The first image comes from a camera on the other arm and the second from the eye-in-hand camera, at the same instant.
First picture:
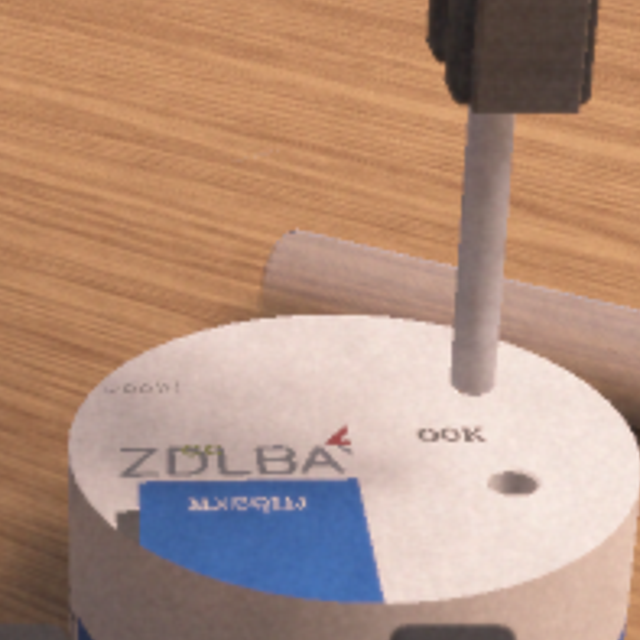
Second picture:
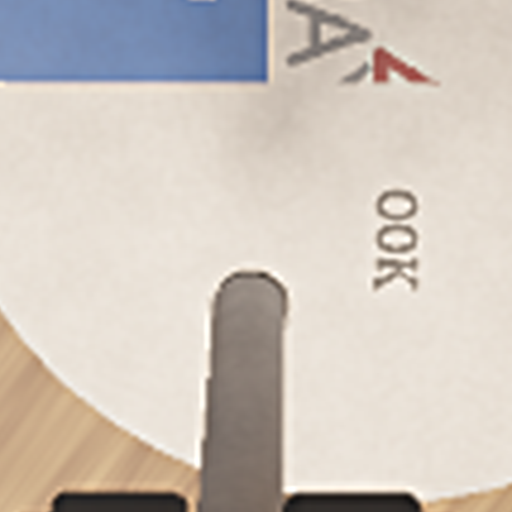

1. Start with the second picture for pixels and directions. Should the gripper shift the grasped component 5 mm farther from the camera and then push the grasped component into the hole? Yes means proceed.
Yes. It's already straight, so go ahead.
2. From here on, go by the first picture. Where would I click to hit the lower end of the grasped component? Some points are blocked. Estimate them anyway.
[472, 388]
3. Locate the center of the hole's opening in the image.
[512, 481]
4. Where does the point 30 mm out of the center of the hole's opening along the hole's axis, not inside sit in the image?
[533, 220]
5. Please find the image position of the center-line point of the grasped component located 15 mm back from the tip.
[481, 255]
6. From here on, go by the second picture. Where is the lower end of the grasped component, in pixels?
[249, 304]
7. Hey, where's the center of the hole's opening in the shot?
[251, 306]
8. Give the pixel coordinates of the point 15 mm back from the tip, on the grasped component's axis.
[244, 409]
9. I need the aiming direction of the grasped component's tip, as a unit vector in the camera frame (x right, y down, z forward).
[0.00, -0.28, 0.96]
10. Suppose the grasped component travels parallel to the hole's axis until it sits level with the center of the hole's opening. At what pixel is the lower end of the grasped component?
[251, 238]
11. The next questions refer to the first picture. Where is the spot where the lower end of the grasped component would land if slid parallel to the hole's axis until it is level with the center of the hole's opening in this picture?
[465, 481]
